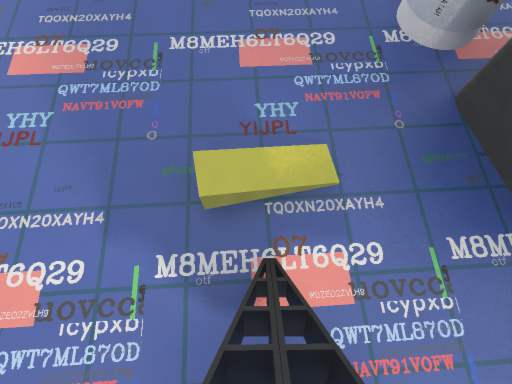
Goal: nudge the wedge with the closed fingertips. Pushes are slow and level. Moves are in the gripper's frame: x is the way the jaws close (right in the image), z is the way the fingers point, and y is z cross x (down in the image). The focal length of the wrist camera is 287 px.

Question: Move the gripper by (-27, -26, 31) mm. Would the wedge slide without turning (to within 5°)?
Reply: No.
